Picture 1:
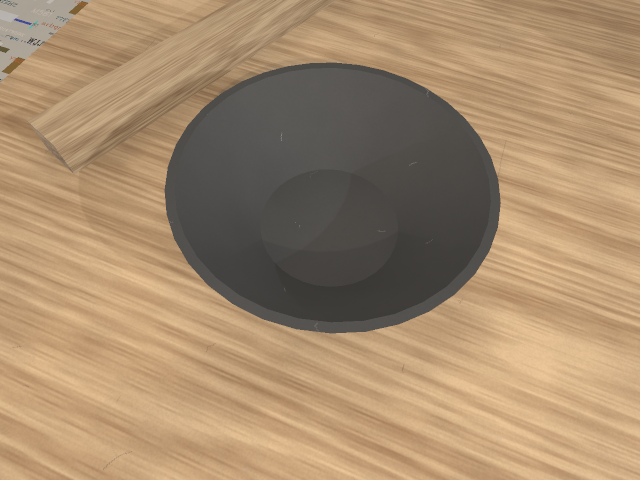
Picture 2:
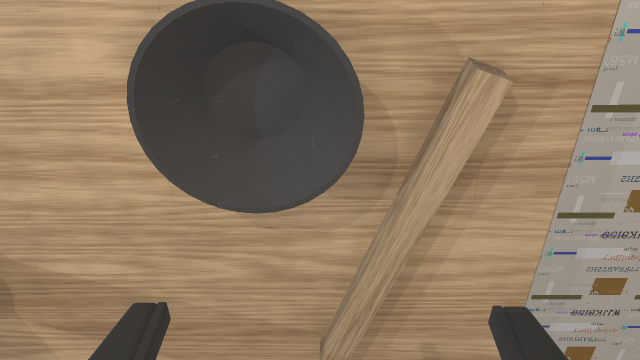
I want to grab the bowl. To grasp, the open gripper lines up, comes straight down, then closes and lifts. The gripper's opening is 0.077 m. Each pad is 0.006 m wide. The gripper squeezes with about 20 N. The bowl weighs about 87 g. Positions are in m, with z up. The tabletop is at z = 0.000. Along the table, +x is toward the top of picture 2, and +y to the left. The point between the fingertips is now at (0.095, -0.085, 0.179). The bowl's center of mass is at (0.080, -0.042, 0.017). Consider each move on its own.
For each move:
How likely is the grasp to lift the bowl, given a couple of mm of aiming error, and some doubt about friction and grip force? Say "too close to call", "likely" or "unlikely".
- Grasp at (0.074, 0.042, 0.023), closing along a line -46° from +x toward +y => unlikely
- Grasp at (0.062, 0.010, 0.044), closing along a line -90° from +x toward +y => unlikely
